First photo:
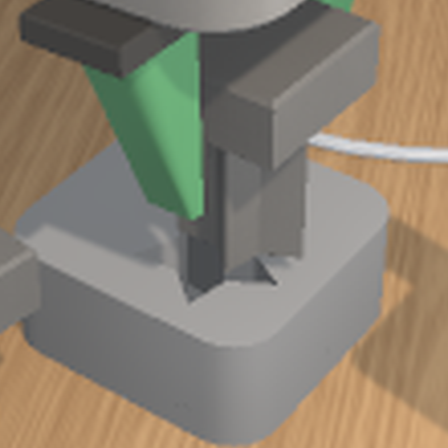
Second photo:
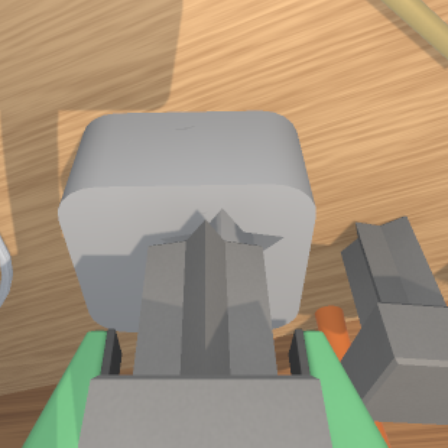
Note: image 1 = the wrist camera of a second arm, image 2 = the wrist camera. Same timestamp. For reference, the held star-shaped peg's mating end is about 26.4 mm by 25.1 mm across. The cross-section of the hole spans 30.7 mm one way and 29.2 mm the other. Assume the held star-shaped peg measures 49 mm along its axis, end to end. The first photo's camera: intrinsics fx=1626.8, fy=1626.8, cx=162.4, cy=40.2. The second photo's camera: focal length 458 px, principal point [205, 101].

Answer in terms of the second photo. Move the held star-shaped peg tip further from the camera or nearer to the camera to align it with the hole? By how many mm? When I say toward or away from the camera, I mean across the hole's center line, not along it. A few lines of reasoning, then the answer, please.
The second photo: leading end at [205, 255], hole at [222, 250]
The first photo: leading end at [246, 233], hole at [212, 254]
Let g be the gap along the axis, d the offset away from the second photo's camera, and s the offset to the right in the second photo
s ≈ -4.2 mm
In the second photo it looks 1.0 mm out along the axis: 0.81 g + 0.58 d + 0.01 s = 1.0
In the first photo it looks 6.9 mm across the axis (right is positive): -0.82 d - 0.57 s = 6.9
Solving: g = 5.2 mm, d = -5.5 mm
Final answer: Further, 5.5 mm
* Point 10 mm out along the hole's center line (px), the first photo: [212, 215]
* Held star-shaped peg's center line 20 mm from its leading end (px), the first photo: [247, 154]
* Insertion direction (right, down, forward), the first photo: [0.01, 0.84, 0.54]
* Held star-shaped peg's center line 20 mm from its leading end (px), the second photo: [205, 340]
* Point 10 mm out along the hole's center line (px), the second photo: [223, 286]
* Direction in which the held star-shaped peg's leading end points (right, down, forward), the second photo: [0.00, -0.59, 0.81]
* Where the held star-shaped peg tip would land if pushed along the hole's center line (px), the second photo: [205, 236]
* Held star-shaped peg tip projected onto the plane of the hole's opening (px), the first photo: [245, 253]
